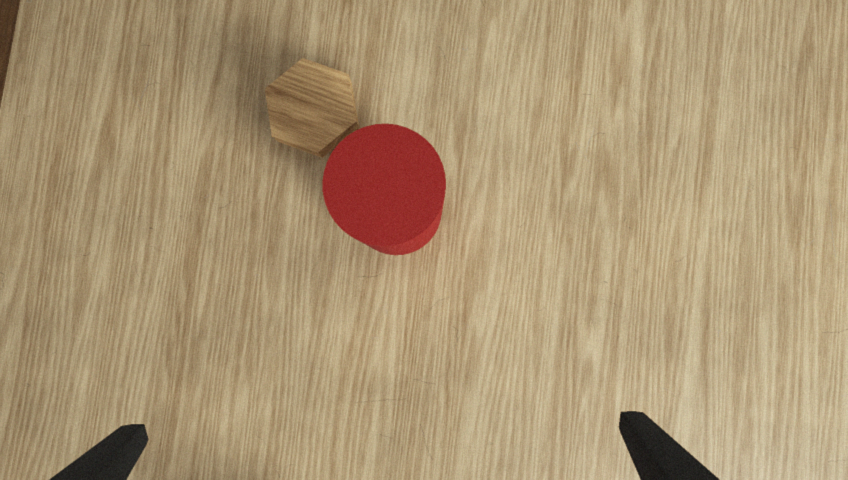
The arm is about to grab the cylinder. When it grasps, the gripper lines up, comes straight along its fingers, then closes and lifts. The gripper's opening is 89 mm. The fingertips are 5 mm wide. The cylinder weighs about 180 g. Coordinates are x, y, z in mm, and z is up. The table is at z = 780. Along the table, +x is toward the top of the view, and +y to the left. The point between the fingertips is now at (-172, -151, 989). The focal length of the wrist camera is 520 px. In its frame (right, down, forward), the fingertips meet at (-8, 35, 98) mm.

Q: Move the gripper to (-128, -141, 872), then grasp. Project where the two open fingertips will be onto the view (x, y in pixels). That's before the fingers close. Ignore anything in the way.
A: (277, 241) and (489, 235)

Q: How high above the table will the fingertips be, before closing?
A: 92 mm

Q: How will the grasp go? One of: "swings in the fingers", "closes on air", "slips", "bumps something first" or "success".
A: closes on air

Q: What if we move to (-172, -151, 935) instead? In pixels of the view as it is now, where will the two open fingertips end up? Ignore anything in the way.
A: (247, 378) and (552, 370)

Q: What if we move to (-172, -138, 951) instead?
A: (173, 389) and (513, 380)
